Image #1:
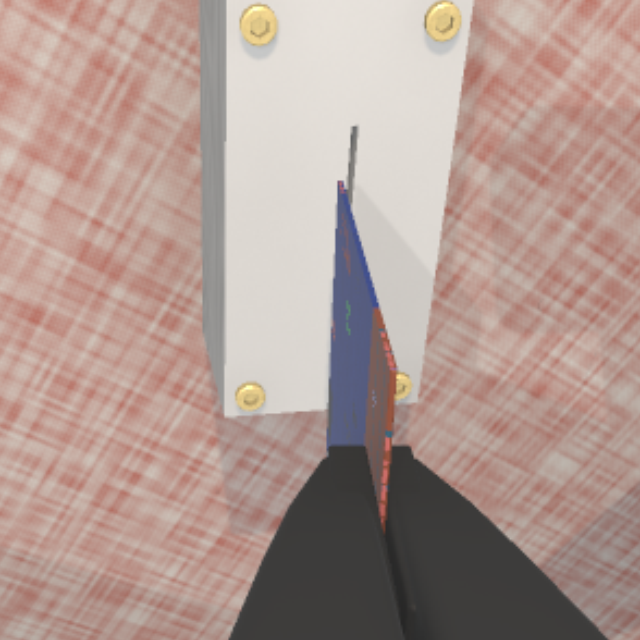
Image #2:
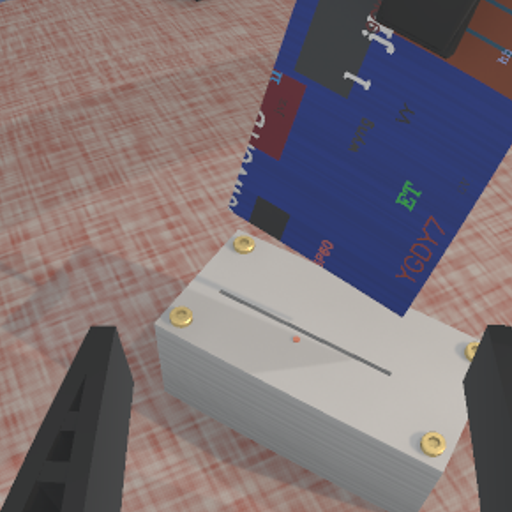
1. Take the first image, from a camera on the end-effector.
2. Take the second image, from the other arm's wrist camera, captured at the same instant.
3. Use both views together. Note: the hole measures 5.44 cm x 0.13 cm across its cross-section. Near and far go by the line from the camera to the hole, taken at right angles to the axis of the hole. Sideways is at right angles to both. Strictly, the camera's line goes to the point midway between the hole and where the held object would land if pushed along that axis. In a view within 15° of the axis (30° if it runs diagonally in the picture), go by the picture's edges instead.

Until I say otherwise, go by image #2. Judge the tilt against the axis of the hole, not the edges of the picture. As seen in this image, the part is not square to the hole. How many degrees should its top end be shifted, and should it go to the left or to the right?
13 degrees, to the left
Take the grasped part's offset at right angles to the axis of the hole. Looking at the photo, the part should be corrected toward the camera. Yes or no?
Yes
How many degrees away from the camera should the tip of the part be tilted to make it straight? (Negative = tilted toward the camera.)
4°
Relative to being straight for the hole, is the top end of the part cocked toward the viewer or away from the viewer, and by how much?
Away from the viewer, 4°
